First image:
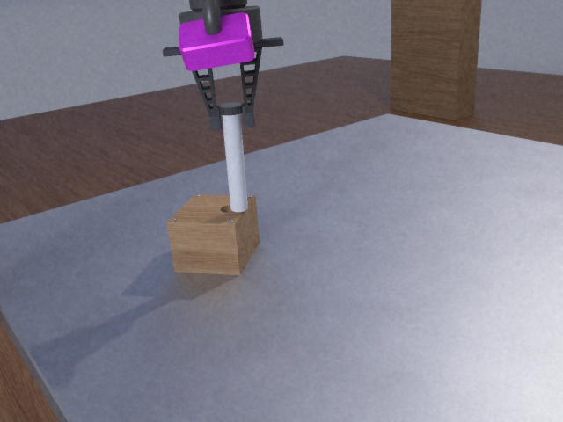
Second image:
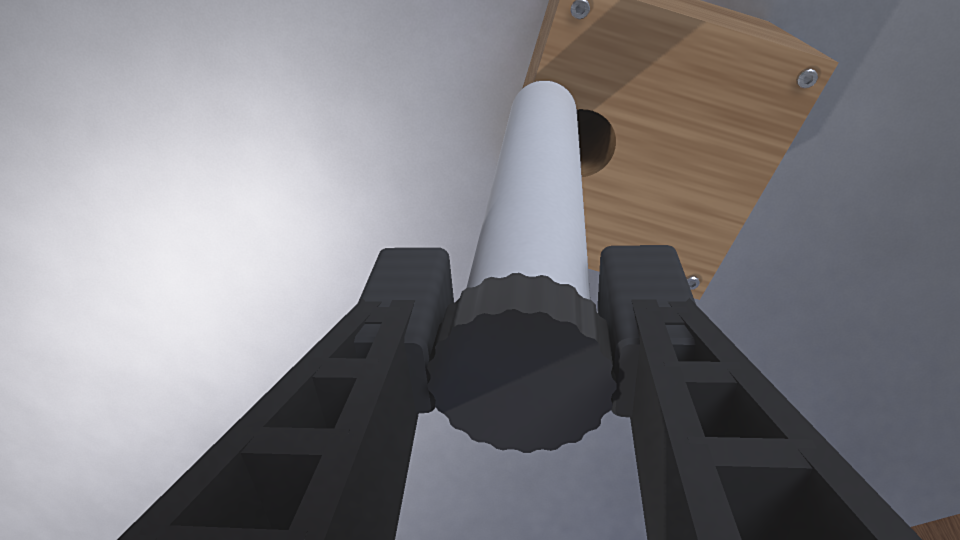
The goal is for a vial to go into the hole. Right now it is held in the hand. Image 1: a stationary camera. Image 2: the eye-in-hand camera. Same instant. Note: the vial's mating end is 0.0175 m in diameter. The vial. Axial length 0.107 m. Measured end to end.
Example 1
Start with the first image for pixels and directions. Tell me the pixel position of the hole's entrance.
(229, 208)

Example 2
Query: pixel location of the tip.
(239, 209)

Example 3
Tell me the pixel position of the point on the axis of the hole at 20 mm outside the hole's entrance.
(227, 190)

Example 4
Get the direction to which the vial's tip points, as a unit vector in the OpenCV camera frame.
[0.05, 0.91, 0.41]

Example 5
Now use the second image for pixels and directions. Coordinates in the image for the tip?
(543, 112)

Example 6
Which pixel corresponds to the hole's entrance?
(579, 144)

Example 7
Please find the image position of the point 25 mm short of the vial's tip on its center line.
(540, 144)

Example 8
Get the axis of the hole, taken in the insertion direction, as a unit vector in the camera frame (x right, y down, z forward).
[0.10, -0.53, 0.84]

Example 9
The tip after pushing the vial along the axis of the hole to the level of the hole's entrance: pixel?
(543, 109)

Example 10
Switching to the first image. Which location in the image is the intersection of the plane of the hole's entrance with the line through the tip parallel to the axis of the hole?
(239, 211)

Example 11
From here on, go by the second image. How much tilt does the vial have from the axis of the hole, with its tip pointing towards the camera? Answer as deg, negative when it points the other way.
-1.1

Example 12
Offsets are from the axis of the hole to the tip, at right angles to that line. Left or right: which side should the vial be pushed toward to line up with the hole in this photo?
right

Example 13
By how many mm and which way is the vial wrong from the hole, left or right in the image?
9 mm left

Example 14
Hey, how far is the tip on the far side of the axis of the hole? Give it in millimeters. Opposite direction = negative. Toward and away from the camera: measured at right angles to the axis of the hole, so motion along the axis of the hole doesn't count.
-11

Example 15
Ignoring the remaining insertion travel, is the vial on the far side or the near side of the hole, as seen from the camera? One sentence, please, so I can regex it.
It is on the near side.

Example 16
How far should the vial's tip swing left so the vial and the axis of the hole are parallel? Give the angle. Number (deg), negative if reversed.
0.9

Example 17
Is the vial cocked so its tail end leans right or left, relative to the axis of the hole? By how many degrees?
0.9 degrees left
